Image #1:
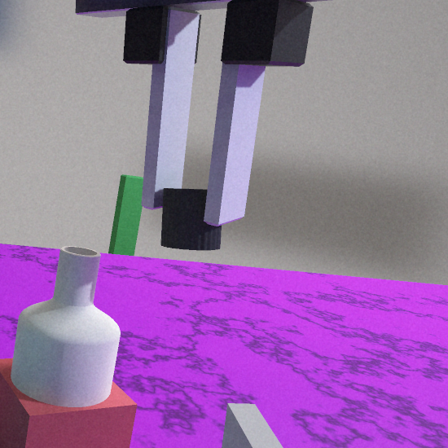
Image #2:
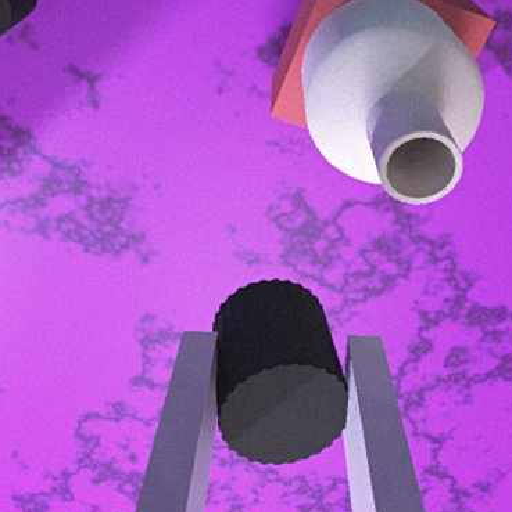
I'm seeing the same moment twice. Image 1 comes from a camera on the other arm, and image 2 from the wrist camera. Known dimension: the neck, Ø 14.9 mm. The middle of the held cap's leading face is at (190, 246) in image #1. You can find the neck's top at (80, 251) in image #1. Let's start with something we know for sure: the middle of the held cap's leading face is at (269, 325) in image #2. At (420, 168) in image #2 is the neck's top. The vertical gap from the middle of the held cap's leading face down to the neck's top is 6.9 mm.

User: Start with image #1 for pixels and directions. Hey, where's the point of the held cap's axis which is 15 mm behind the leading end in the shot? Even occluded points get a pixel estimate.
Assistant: (192, 205)
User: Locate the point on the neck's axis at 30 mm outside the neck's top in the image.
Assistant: (93, 169)
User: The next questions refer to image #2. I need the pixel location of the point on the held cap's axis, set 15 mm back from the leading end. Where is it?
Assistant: (280, 387)
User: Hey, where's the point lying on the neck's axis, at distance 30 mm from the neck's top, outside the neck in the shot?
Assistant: (465, 275)
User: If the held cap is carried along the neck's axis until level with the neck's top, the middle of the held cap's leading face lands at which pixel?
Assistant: (269, 300)
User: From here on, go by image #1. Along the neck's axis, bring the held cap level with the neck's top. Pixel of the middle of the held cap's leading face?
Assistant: (186, 264)
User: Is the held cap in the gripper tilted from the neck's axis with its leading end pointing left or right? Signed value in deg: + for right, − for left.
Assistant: 7.1
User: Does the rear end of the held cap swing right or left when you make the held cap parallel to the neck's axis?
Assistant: Right
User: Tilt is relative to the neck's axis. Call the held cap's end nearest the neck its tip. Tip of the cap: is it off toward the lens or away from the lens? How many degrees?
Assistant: Toward the lens, 3.6°
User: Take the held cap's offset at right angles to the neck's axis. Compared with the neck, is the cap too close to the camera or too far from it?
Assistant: Too far
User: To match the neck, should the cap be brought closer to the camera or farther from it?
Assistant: Closer
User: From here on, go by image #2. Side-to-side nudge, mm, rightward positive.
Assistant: 31.3 mm
